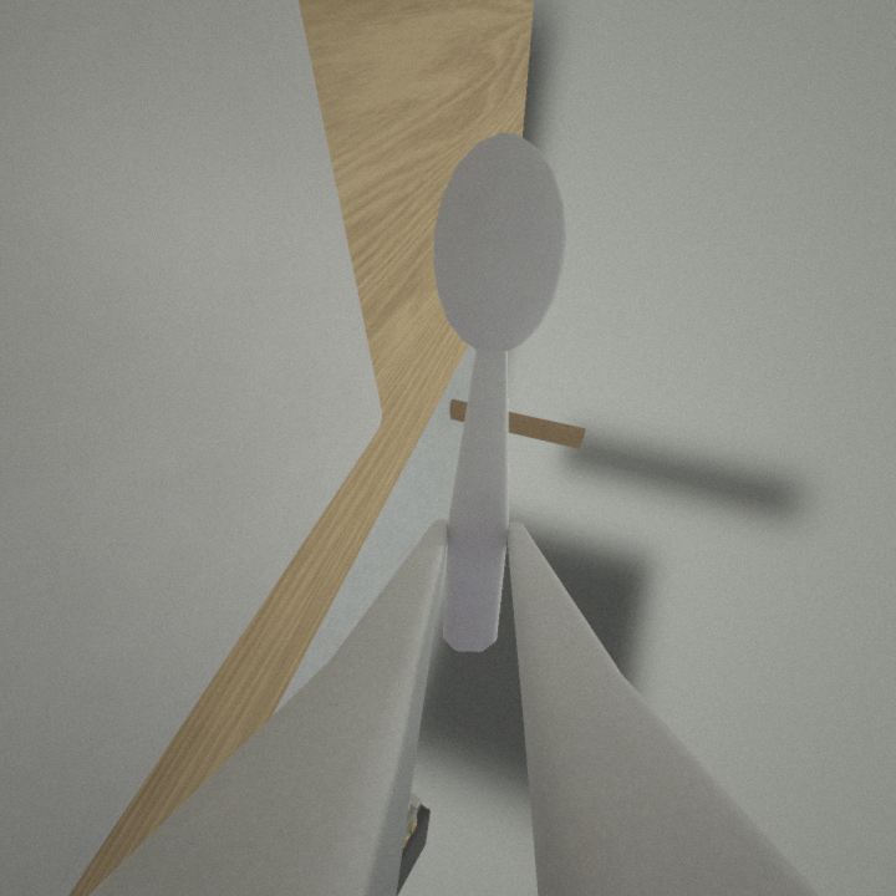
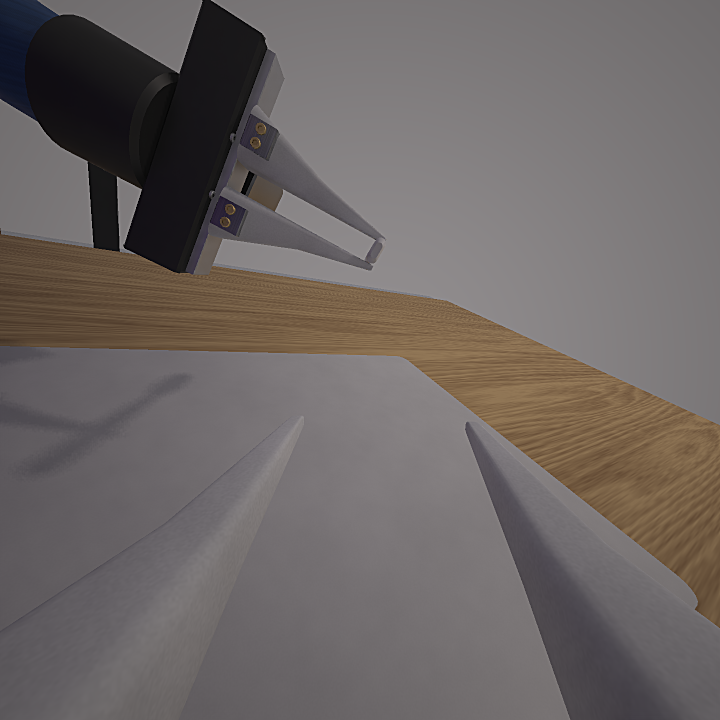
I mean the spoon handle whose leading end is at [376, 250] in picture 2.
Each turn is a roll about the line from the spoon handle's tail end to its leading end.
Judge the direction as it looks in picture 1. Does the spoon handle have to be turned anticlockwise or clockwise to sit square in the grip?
Clockwise
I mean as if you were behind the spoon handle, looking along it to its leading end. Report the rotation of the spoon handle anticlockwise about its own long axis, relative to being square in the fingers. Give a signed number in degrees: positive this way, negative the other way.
4
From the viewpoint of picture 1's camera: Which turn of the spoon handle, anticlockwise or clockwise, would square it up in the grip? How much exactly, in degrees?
4° clockwise
